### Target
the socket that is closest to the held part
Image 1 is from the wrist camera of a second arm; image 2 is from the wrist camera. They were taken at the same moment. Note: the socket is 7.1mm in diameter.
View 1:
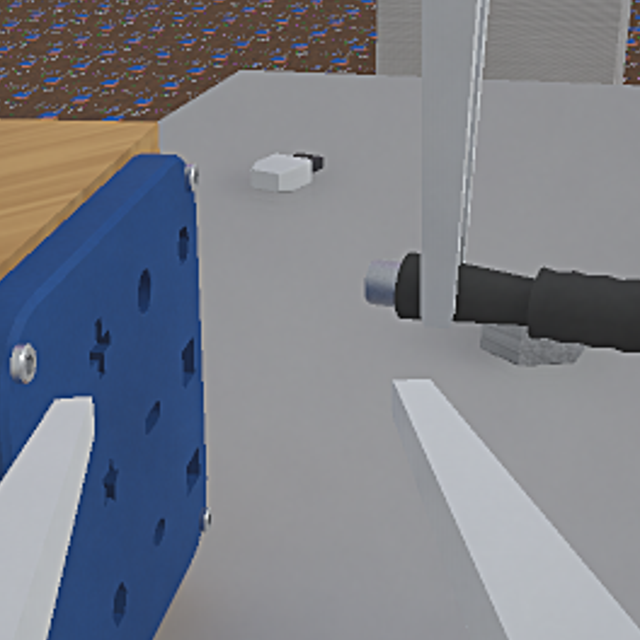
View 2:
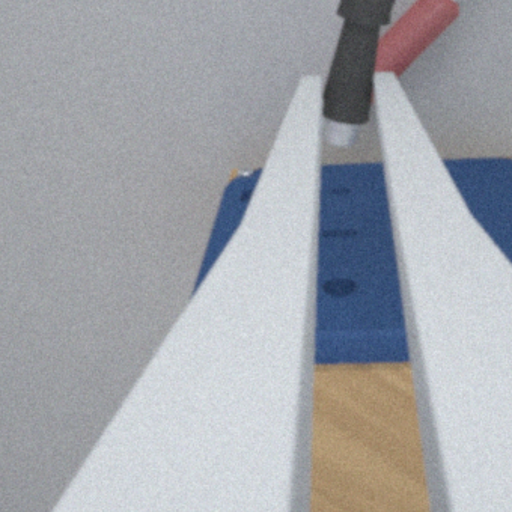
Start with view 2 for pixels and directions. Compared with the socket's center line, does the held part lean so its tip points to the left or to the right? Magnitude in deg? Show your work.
Tip at [338, 139]
20 mm back along its center line: [359, 38]
If it were straight, that would be at [332, 37]
The difference has a component of 26.3 px to the right
At about 5.57 px/mm, that's 26.3 / 5.57 = 4.7 mm
Its rear end leans asin(4.7 / 20) = 14° that way, so its tip points to the left
=> Left, 14°
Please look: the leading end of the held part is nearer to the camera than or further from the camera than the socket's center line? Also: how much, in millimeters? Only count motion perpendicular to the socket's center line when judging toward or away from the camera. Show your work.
View 2: tip at [338, 139], socket at [339, 286]
View 1: tip at [372, 280], socket at [145, 292]
Let g be the gap along the axis, d the offset away from view 2's camera, and s the offset to the right in view 2
s ≈ 1.4 mm
In view 2 it looks 27.0 mm out along the axis: 0.83 g + 0.56 d = 27.0
In view 1 it looks -3.6 mm across the axis (down is positive): 0.92 d + 0.4 s = -3.6
Solving: g = 35.6 mm, d = -4.5 mm
=> Nearer, 4.5 mm
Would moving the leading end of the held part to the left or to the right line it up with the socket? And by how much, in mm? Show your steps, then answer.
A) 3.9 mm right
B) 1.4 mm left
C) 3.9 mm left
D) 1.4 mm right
Tip at [338, 139], socket at [339, 286]
Gap along the axis ≈ 35.5 mm
Pushed straight in, it lands at [347, 298]
Its miss has a component of 6.9 px to the right
Scale that way ≈ 4.8 px/mm
Offset = 6.9 / 4.8 = 1.4 mm
=> B
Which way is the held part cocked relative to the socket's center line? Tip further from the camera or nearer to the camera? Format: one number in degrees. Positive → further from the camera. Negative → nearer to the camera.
1
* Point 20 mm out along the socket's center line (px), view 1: [271, 299]
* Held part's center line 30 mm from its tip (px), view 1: [581, 309]
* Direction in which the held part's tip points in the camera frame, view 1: [-0.85, -0.19, 0.49]
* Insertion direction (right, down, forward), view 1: [-0.95, -0.09, 0.29]
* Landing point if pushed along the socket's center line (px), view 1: [140, 268]
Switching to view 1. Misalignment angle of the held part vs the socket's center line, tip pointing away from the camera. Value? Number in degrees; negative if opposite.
13
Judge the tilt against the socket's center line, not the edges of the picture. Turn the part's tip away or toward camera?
toward
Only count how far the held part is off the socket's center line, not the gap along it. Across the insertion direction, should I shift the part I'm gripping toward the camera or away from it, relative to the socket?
I should shift it away from the camera.
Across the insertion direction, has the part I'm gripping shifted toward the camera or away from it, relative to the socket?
It has shifted toward the camera.
